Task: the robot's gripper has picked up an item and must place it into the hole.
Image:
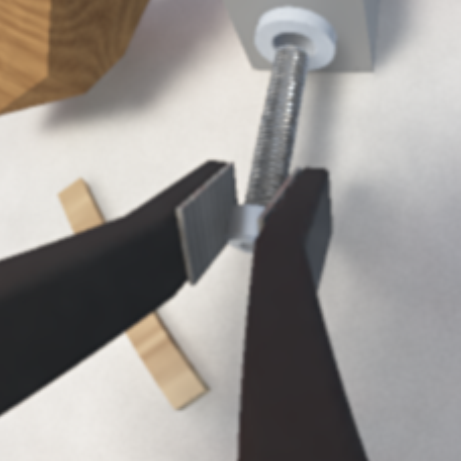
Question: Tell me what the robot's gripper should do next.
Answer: It's lined up and straight, so guide it straight in.
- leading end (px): (293, 55)
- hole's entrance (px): (294, 46)
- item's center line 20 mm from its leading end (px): (277, 134)
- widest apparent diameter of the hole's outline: 42 px
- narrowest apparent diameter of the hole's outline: 25 px
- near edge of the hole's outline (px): (296, 34)
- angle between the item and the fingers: 46°
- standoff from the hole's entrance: 2 mm
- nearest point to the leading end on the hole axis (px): (292, 54)
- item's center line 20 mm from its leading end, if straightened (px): (277, 134)
